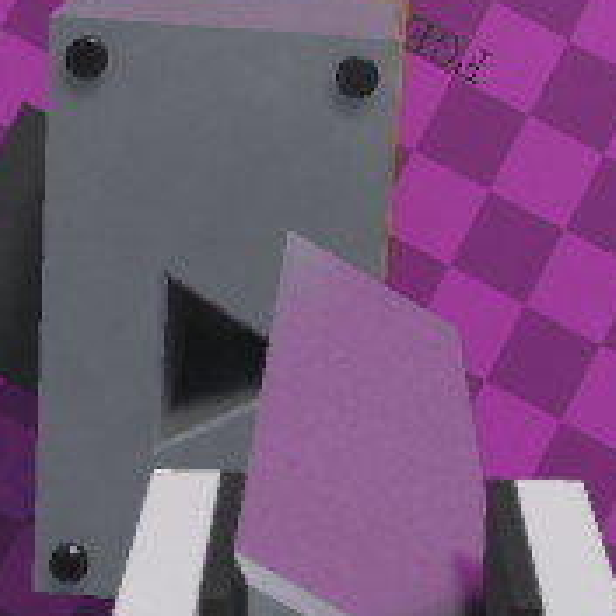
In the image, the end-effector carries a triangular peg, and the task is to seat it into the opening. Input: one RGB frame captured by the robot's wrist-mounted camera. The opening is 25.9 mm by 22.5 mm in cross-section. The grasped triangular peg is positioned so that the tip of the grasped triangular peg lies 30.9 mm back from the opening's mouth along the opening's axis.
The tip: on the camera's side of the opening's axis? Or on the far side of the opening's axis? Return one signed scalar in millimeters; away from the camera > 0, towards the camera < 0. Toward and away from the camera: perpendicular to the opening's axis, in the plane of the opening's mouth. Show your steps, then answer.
Tip at (344, 322), opening at (213, 366)
Gap along the axis ≈ 30.9 mm
Pushed straight in, it lands at (345, 256)
Its miss has a component of 127.9 px towards the camera
Scale that way ≈ 6.54 px/mm
Offset = 127.9 / 6.54 = 19.6 mm
Final answer: -19.6

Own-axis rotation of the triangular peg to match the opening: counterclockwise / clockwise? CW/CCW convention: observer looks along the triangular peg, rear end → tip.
Clockwise

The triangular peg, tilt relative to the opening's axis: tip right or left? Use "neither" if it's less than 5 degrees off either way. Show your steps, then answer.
Tip at (344, 322)
50 mm back along its center line: (337, 476)
If it were straight, that would be at (340, 476)
The difference has a component of 2.7 px left
At about 10.05 px/mm, that's 2.7 / 10.05 = 0.3 mm
Its rear end leans asin(0.3 / 50) = 0° that way
Final answer: neither

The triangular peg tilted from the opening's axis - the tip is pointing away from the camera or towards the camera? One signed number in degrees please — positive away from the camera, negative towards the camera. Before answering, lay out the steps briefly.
If it were straight, the triangular peg would be seen about 18° from end-on
It's seen about 18° from end-on
Its rear end leans 18 - 18 = 0°
Final answer: 0
